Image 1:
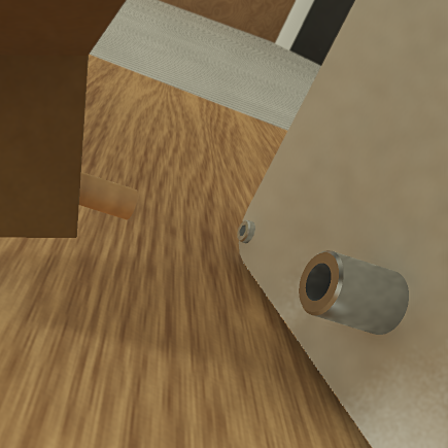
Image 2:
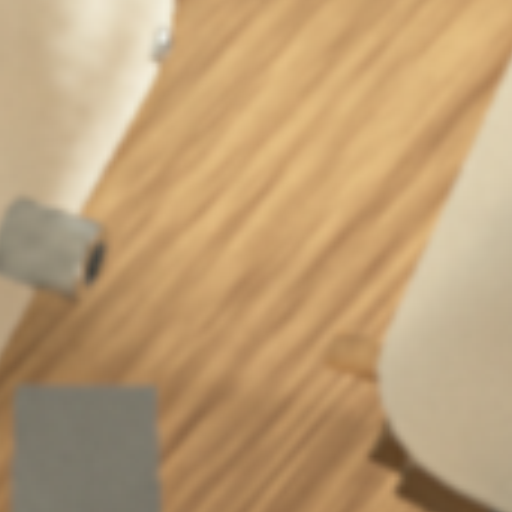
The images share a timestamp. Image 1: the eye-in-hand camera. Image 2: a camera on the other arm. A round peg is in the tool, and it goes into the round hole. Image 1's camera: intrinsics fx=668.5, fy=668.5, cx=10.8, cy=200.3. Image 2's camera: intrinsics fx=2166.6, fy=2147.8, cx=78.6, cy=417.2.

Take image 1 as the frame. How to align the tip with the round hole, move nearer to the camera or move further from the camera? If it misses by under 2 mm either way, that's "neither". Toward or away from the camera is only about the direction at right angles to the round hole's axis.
neither
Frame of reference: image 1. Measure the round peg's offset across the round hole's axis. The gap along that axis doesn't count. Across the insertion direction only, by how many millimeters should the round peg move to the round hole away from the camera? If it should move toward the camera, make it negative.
-1 mm
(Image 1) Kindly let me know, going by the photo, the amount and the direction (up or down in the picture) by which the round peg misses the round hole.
Up, 2 mm
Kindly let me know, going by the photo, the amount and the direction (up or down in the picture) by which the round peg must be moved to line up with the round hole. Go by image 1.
Down, 2 mm
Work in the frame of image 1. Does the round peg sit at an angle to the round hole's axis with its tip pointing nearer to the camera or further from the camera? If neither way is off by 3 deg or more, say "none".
none
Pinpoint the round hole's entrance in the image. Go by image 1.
(318, 281)
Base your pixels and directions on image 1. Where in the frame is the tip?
(131, 204)
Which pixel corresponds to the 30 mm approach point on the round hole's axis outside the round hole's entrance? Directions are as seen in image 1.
(115, 218)
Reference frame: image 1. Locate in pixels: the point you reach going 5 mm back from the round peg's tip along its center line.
(96, 193)
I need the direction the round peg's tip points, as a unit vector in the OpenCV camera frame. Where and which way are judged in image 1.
[0.95, 0.29, 0.13]
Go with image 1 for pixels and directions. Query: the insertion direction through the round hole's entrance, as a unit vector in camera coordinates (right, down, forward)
[0.95, 0.29, 0.13]
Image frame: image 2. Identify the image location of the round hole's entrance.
(94, 264)
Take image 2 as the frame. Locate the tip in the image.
(332, 347)
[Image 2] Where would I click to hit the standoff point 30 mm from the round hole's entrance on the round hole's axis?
(353, 349)
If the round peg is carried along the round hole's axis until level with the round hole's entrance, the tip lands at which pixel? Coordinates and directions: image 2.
(86, 266)
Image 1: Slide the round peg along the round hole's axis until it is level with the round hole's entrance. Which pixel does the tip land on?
(319, 264)
